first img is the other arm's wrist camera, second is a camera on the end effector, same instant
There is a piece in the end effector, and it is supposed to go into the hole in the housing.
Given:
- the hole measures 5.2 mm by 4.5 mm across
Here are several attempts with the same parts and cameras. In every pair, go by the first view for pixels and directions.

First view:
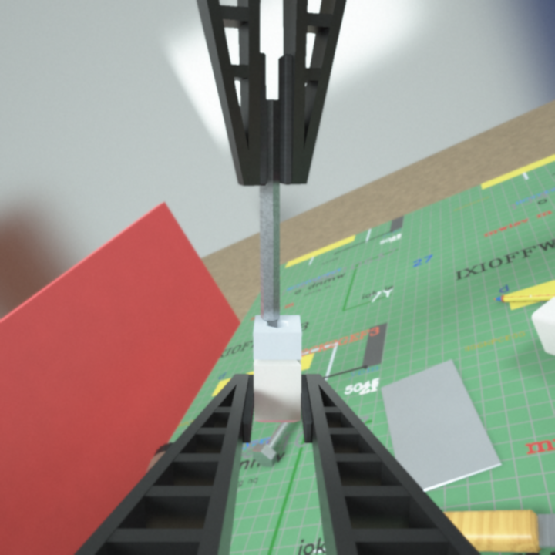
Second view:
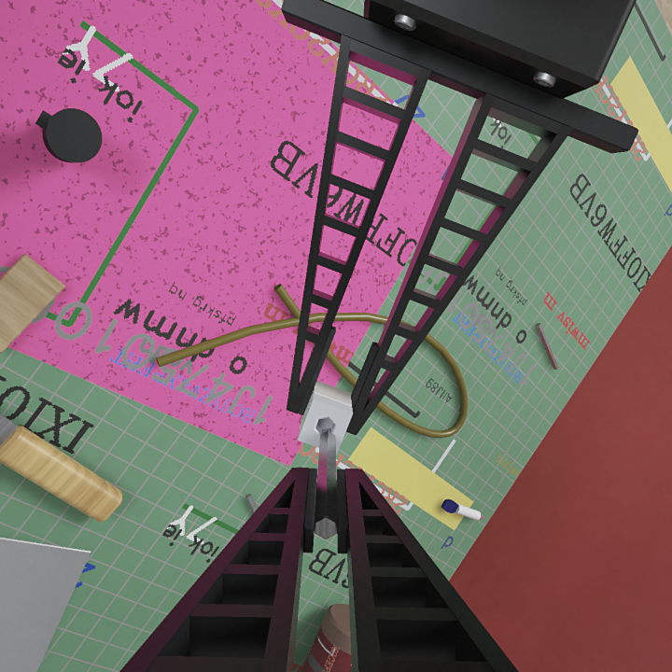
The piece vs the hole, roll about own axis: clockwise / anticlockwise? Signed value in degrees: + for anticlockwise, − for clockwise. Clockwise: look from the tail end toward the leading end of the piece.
19.4

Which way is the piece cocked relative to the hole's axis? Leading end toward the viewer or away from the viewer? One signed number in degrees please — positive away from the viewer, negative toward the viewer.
0.0
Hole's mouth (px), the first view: (277, 323)

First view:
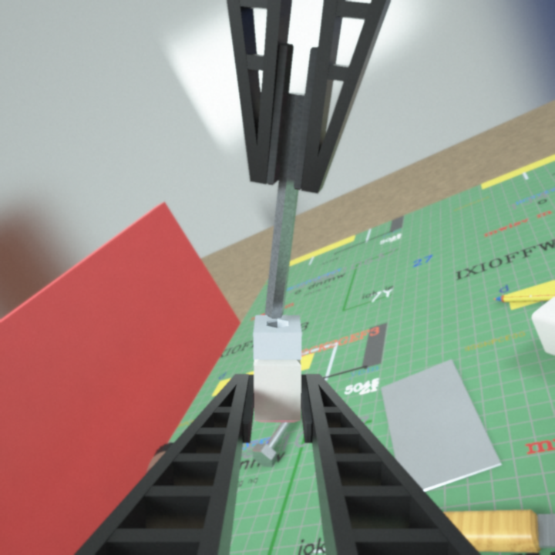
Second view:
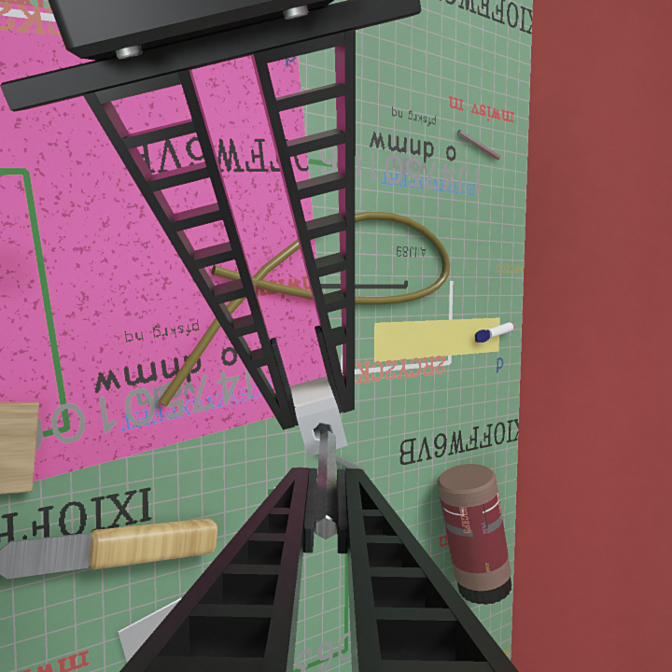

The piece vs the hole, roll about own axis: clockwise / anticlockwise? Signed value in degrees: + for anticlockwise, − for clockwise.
-15.5

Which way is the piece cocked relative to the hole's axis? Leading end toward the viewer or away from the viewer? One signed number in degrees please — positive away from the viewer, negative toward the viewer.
10.5
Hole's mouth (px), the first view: (277, 323)

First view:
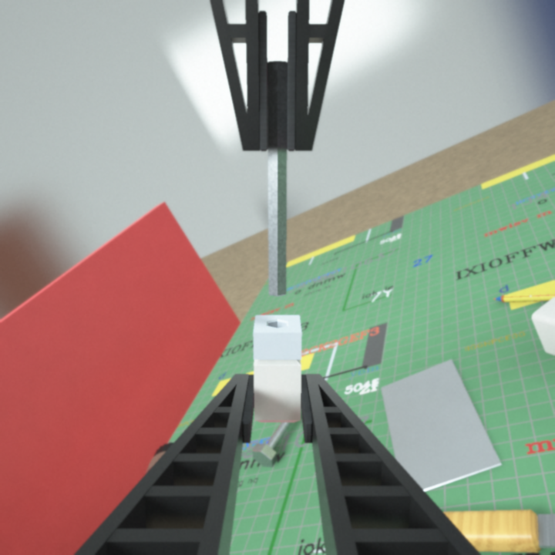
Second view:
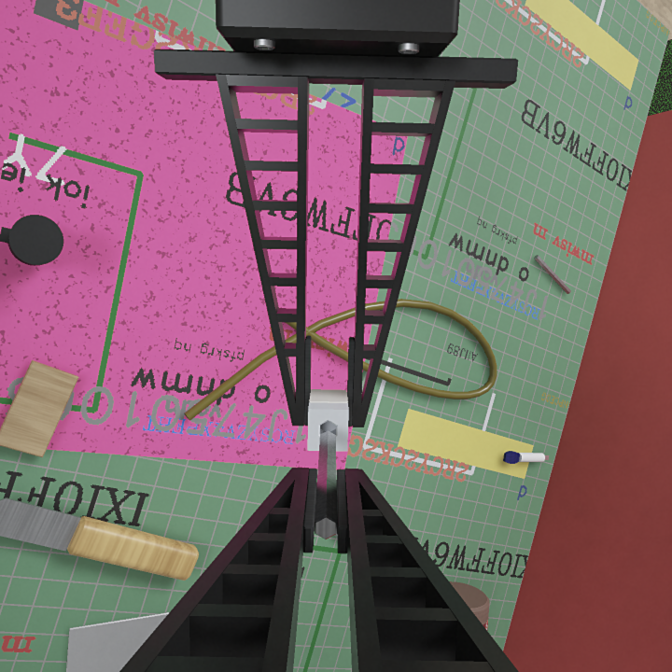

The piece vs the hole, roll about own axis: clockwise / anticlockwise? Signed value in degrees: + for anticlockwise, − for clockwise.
0.0

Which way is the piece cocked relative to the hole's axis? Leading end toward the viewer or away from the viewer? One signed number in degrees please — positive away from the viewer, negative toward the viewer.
0.0
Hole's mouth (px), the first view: (277, 323)
